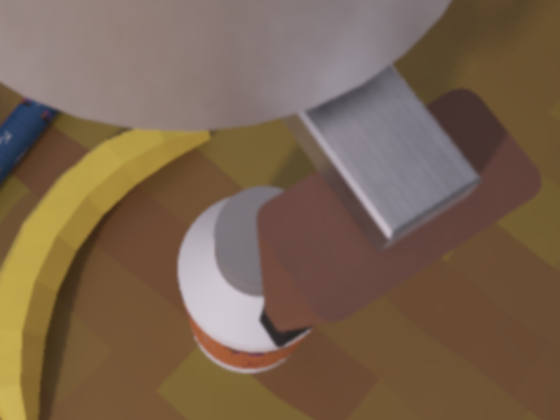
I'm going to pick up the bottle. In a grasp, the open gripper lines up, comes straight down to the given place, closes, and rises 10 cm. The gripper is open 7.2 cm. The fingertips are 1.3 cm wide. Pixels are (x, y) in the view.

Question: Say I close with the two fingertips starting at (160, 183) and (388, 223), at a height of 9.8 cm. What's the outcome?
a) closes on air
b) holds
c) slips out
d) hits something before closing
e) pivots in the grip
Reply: c
